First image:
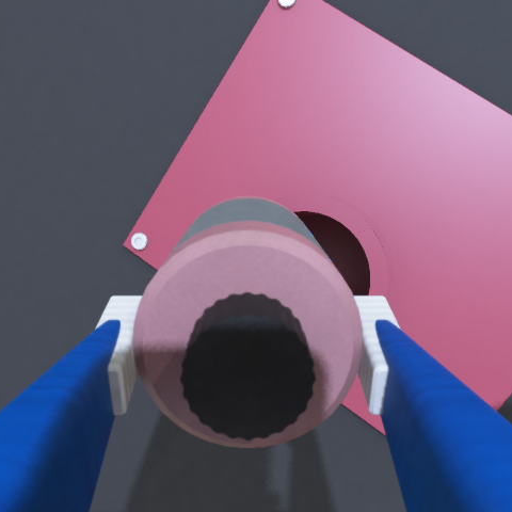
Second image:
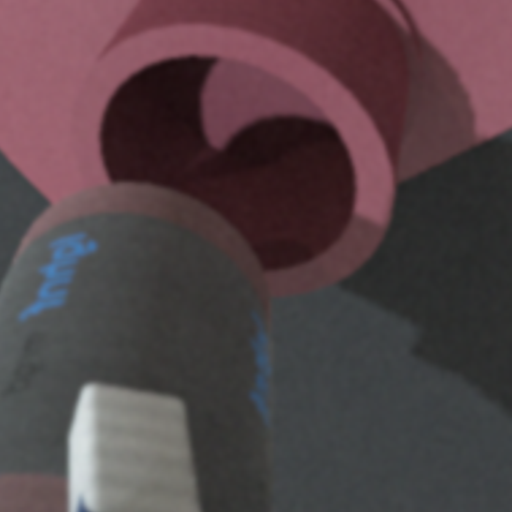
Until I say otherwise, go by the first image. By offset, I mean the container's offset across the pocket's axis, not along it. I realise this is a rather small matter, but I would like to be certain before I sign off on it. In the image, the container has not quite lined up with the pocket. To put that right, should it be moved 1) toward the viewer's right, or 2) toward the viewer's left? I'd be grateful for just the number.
1
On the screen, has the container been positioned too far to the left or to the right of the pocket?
It has been positioned too far to the left.
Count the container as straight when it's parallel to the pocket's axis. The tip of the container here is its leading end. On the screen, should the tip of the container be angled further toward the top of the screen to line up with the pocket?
No
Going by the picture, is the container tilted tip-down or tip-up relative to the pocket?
tip-up
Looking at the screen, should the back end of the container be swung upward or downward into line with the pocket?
upward
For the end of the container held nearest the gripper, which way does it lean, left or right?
right
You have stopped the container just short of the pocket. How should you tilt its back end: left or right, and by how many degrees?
Left, 13°
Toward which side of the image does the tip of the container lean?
Left
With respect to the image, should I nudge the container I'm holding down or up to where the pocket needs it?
down
